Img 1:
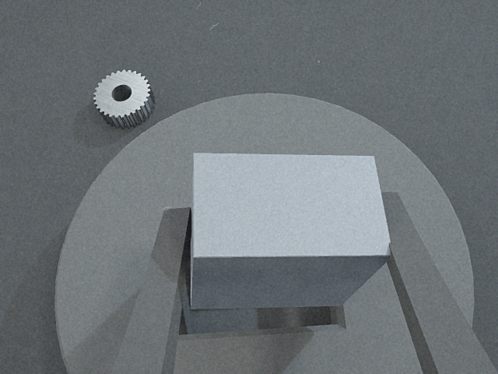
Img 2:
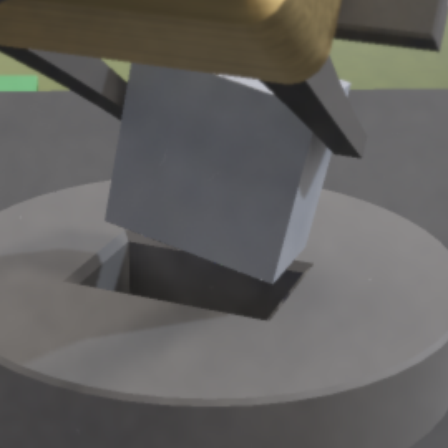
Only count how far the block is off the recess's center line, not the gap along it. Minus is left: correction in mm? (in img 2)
-3.6 mm
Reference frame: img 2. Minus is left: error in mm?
3.6 mm
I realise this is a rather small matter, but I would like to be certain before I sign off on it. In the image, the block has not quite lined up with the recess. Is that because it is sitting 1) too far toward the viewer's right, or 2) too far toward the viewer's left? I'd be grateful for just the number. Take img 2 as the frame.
1
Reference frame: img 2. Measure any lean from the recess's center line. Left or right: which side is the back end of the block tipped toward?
Right
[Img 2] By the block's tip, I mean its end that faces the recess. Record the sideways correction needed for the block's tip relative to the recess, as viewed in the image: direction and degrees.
Right, 11°
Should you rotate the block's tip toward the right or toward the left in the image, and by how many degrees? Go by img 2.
Toward the right, 11°
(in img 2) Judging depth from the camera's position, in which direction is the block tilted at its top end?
Toward the camera's position
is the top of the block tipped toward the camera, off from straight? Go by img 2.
yes
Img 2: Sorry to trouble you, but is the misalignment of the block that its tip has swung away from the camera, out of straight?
Yes
